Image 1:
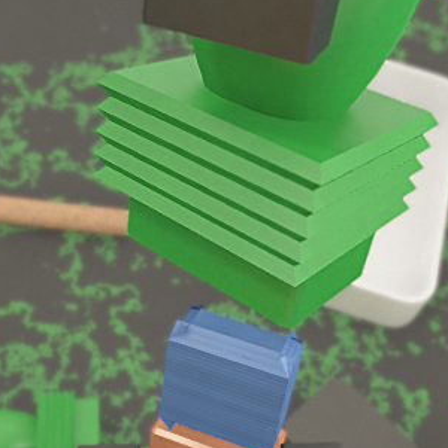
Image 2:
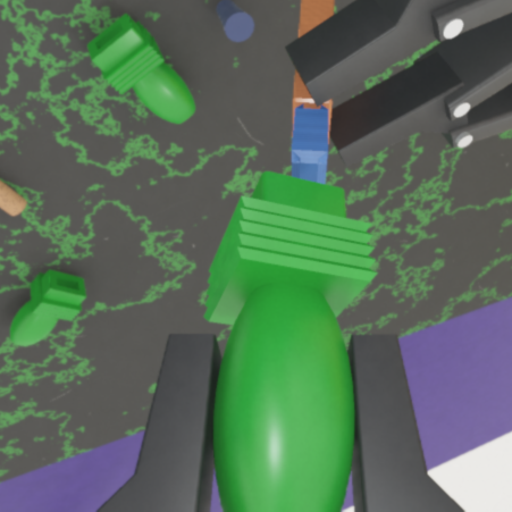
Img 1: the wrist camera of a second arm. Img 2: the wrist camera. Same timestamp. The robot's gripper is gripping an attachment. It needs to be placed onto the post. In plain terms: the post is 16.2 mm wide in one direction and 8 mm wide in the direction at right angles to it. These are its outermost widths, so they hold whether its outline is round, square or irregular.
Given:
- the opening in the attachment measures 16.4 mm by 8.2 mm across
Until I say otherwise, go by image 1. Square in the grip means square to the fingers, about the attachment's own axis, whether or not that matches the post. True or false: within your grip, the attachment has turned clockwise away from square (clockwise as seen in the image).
True
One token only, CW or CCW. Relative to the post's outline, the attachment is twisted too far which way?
CW
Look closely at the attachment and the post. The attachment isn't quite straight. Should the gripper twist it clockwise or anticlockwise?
anticlockwise
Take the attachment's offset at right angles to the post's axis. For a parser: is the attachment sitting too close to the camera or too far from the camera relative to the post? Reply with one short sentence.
It is too far from the camera.
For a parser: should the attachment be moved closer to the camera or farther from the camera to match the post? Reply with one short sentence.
It should be moved closer to the camera.
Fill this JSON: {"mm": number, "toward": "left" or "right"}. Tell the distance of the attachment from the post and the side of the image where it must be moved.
{"mm": 1.2, "toward": "right"}
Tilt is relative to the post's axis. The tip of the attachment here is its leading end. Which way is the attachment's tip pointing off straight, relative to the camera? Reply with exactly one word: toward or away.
away
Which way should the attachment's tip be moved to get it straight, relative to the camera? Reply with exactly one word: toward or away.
toward
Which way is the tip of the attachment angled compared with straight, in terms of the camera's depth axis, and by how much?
Away from the camera, 4°
